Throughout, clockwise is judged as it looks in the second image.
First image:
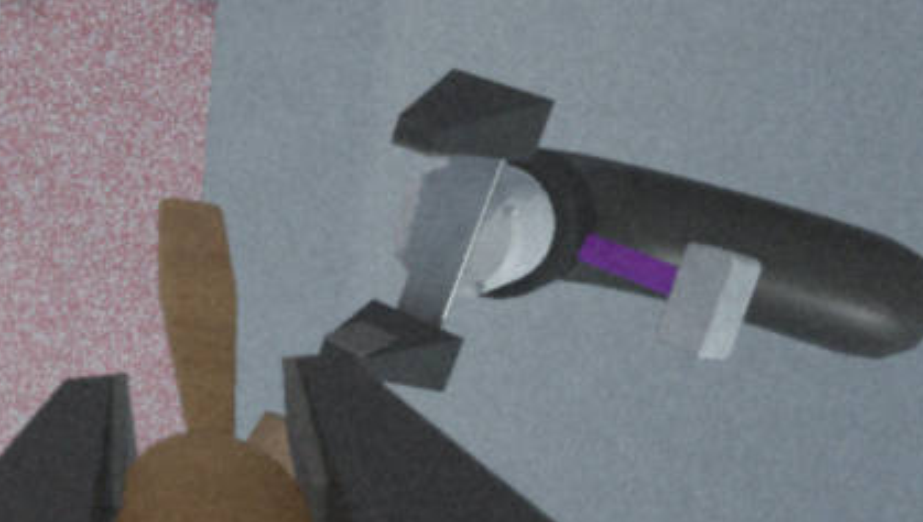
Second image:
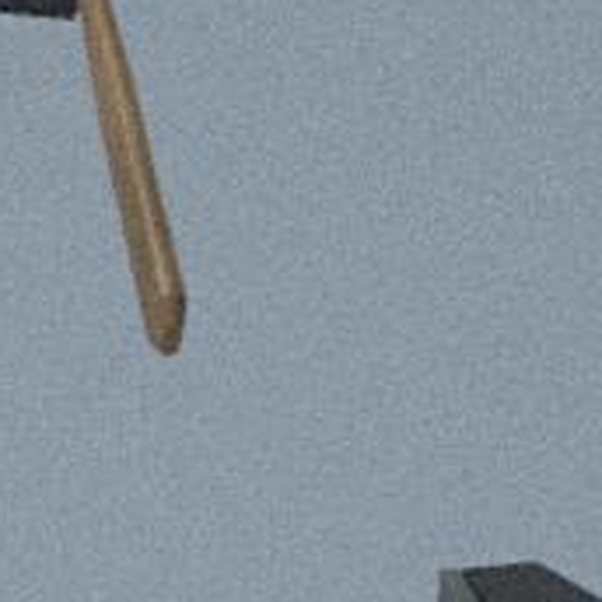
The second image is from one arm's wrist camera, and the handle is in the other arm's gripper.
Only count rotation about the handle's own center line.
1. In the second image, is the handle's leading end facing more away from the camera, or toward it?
toward

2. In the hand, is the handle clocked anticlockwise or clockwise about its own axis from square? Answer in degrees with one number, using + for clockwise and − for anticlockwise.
-14
